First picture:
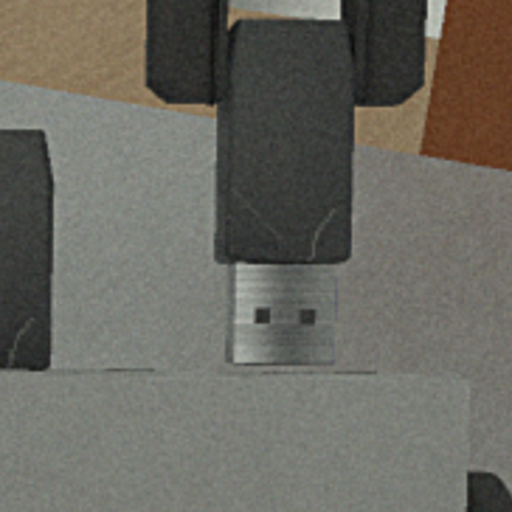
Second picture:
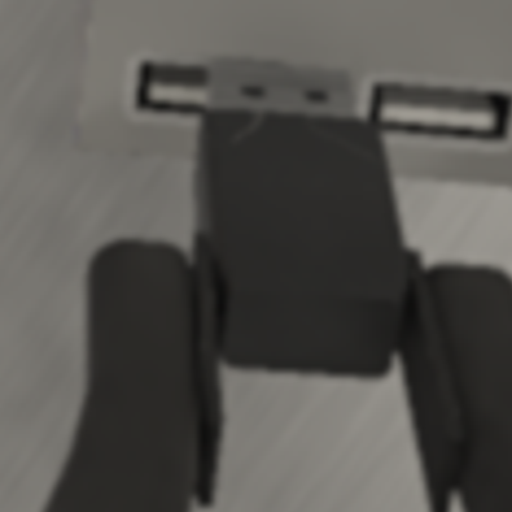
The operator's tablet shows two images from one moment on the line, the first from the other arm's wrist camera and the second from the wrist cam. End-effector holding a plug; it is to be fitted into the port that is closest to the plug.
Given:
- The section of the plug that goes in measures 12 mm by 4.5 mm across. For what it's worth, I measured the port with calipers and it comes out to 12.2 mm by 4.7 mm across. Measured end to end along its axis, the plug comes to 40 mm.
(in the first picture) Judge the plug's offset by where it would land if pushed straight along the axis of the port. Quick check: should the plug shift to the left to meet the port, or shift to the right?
It should shift to the right.
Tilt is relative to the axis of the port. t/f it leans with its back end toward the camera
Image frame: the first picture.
false
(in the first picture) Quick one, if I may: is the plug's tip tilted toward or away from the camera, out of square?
Toward
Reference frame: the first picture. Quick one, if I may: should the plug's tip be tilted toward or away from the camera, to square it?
Away
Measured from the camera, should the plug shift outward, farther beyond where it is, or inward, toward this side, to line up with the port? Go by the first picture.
Outward
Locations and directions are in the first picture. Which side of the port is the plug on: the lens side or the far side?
the lens side
